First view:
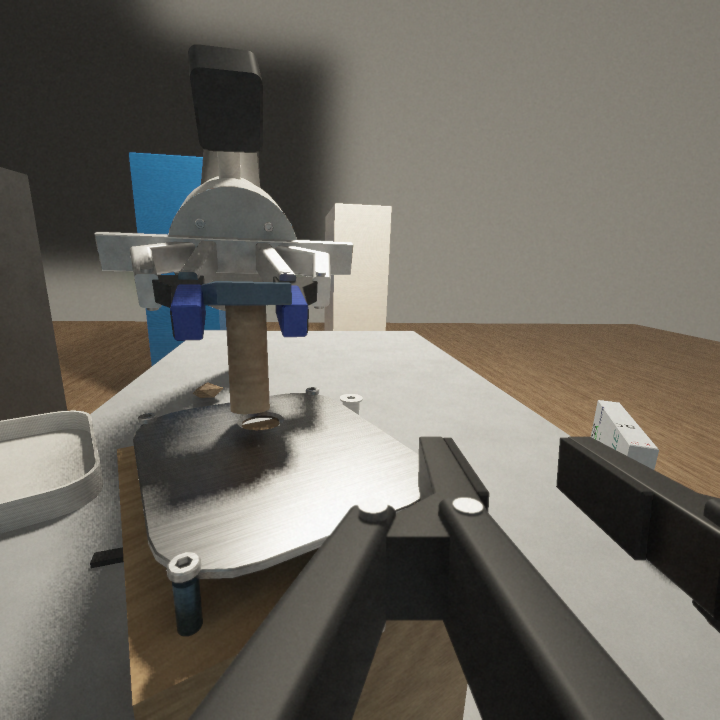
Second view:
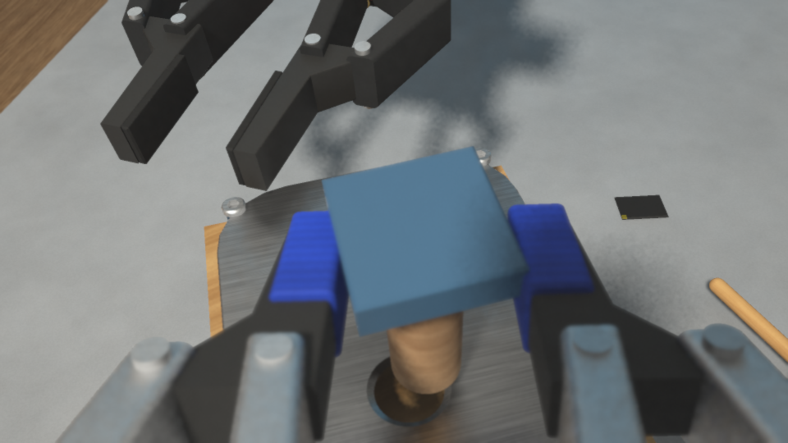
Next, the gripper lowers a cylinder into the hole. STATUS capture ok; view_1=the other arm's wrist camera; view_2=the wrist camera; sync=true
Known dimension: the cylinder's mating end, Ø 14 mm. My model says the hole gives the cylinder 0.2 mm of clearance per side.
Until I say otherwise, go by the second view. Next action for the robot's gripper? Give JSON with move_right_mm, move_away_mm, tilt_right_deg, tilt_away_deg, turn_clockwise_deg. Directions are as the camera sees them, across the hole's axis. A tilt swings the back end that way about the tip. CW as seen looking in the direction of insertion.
{"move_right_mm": -3.8, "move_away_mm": -2.2, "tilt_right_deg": 0, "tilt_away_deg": 7, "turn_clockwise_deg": 0}
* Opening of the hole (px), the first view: x=260, y=420
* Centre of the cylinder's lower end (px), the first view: x=250, y=409
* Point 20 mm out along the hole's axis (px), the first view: x=259, y=370
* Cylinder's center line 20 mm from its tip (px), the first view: x=248, y=355
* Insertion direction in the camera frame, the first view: [-0.03, 0.97, 0.26]
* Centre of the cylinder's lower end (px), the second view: x=426, y=361
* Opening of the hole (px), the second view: x=408, y=387
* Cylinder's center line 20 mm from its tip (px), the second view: x=423, y=309
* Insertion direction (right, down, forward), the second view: [0.06, 0.71, 0.70]
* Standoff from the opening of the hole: 6.0 mm
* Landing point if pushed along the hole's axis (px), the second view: x=426, y=377
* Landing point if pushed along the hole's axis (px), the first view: x=251, y=424
